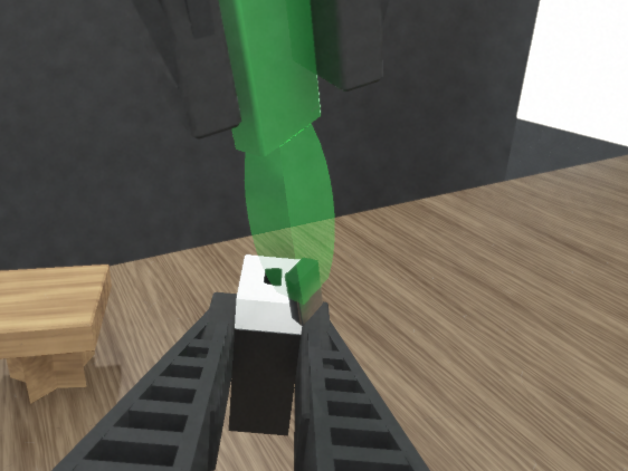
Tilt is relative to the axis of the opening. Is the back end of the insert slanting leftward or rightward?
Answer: It slants leftward.

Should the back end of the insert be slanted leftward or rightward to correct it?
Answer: It should be slanted rightward.

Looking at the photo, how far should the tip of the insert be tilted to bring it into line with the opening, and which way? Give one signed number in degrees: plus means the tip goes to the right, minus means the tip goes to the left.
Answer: -11.4°

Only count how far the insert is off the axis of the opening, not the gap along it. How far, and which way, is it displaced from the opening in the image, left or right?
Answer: 6.0 mm right

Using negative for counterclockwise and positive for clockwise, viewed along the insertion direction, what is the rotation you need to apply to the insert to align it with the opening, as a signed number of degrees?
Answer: -36.4°

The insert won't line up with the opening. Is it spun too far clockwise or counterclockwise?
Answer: It's spun 36.4° too far clockwise.

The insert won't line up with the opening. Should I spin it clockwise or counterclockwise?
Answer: Spin it 36.4° counterclockwise.

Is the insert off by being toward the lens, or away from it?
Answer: Toward the lens, 15.2 mm.

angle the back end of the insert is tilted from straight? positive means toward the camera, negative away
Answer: +12.3°

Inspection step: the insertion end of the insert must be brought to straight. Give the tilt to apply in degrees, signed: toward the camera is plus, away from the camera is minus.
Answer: 12.3°
